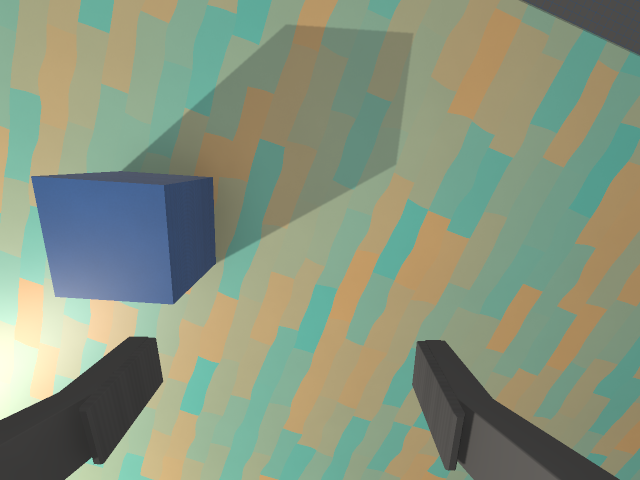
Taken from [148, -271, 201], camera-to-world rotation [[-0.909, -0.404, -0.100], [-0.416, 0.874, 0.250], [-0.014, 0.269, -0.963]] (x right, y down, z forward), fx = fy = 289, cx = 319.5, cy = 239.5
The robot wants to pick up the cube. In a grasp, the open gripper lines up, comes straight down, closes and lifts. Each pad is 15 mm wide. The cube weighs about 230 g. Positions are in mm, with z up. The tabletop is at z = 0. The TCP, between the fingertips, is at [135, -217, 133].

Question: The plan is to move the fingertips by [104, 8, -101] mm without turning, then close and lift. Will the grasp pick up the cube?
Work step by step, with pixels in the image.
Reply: Open fingertips: [80, 191] and [200, 192]
Their height above the table: 32 mm
Way in: clear.
The fingers overlap it by 31 mm from their tips.
Width at the pads: 63 mm
Once gripped, the pads press on it head-on.
Weight: about 230 g
Center of mass: [143, 229], 25 mm horizontally from the middle of where it's gripped
The pads can hold that.
Answer: Yes.

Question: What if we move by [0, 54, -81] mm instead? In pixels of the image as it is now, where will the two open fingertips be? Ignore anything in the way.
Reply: [209, 338] and [328, 339]

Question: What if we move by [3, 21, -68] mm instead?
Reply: [214, 301] and [350, 303]
